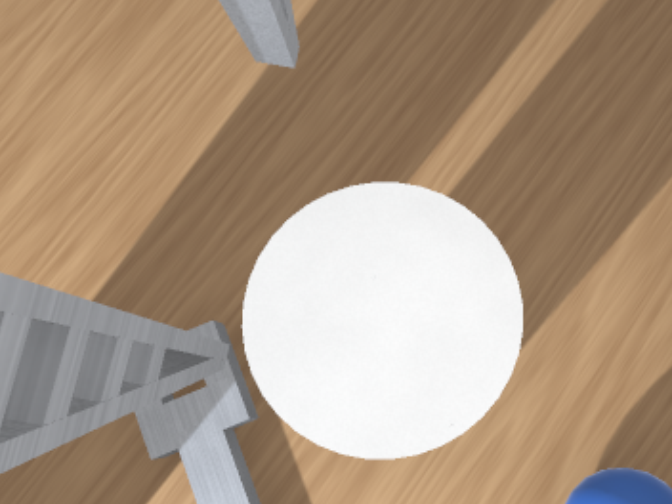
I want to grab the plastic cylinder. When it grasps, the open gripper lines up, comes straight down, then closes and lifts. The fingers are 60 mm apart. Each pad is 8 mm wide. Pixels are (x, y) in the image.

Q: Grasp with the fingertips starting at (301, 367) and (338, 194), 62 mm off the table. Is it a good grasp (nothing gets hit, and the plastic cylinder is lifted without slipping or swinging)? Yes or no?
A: No
